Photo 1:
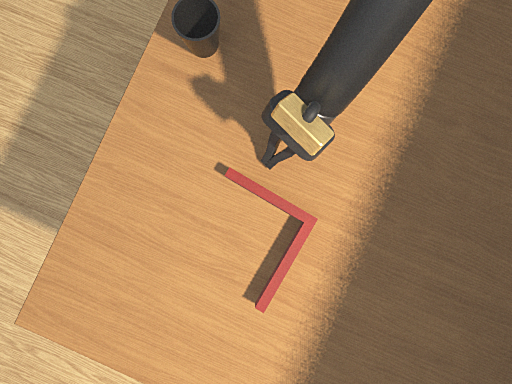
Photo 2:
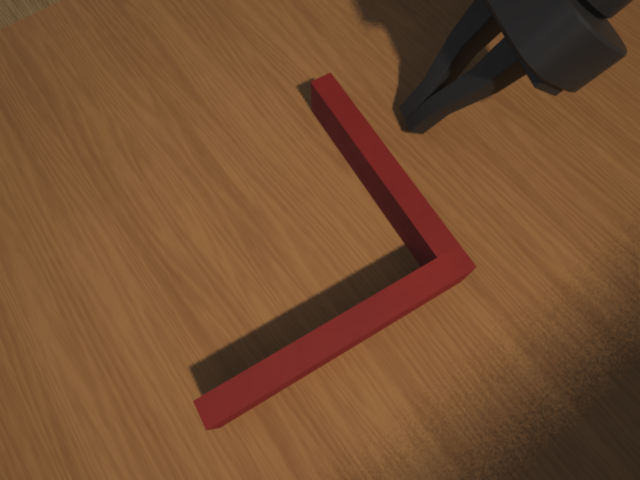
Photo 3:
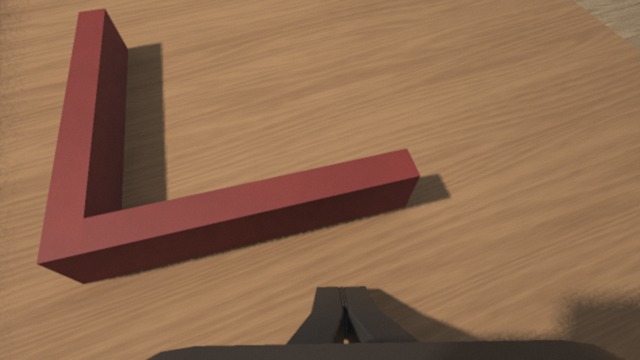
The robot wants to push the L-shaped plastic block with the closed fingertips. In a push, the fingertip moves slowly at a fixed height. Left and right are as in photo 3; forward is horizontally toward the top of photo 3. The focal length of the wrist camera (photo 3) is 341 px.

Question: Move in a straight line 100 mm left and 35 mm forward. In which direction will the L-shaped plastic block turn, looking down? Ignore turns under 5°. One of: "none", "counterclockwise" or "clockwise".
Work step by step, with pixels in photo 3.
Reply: The push goes from [341, 302] to [123, 223].
In photo 3, it goes mostly left.
The center of mass is at [167, 161]. Projected to the push's height, it's at [173, 171].
The push's line passes below the center of mass.
Pushing left, below the center of mass, turns it clockwise.
Answer: clockwise
